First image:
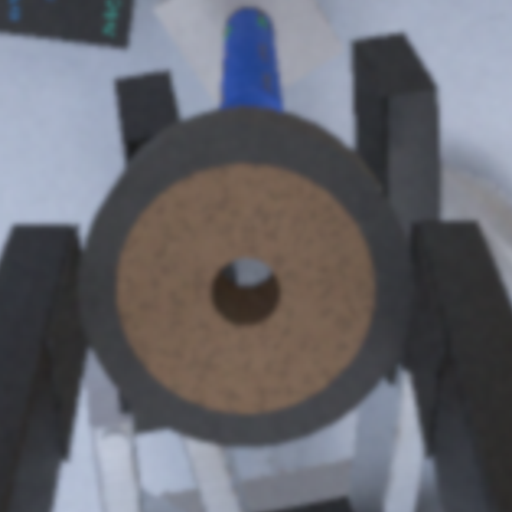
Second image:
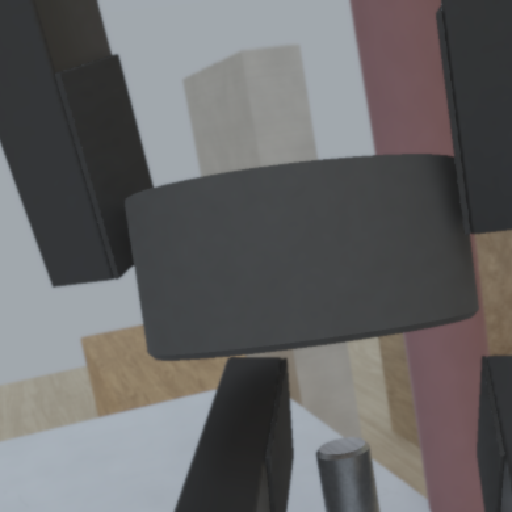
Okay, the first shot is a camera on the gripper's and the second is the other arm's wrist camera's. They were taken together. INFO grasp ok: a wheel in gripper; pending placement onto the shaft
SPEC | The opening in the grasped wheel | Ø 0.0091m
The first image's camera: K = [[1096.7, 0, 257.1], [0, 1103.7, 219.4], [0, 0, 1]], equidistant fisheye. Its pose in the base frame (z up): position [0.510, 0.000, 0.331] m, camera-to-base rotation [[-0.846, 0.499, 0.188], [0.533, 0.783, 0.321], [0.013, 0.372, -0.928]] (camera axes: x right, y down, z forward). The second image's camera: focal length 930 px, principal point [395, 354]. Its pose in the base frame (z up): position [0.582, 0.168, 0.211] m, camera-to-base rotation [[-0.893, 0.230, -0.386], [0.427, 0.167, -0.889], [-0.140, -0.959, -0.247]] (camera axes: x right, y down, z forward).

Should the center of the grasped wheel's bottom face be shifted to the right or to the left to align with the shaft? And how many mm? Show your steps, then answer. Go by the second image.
Leading end at [316, 335], shaft at [342, 445]
Gap along the axis ≈ 15.1 mm
Pushed straight on, it lands at [334, 442]
Its miss has a component of 7.2 px to the left
Scale that way ≈ 7.4 px/mm
Offset = 7.2 / 7.4 = 1.0 mm
Final answer: Right, 1.0 mm
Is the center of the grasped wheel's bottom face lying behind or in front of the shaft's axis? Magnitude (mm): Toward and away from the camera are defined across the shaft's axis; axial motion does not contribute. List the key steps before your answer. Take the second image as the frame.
The second image: leading end at [316, 335], shaft at [342, 445]
The first image: leading end at [246, 254], shaft at [254, 225]
Let g be the gap along the axis, d the offset away from the second image's camera, and s the offset to the right in the second image
s ≈ -1.0 mm
In the second image it looks 14.9 mm out along the axis: 0.94 g + 0.33 d = 14.9
In the first image it looks 4.2 mm out along the axis: 0.38 g - 0.91 d - 0.19 s = 4.2
Solving: g = 15.2 mm, d = 1.9 mm
Final answer: Behind, 1.9 mm
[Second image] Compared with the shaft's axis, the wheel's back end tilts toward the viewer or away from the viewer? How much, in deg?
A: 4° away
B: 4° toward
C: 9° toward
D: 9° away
D
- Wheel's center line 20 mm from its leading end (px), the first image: [245, 292]
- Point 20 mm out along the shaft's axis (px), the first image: [256, 278]
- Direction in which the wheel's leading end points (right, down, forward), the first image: [0.00, -0.22, 0.98]
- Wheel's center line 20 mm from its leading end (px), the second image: [295, 184]
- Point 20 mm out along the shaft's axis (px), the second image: [318, 301]
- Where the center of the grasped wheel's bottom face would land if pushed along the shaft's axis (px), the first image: [246, 215]
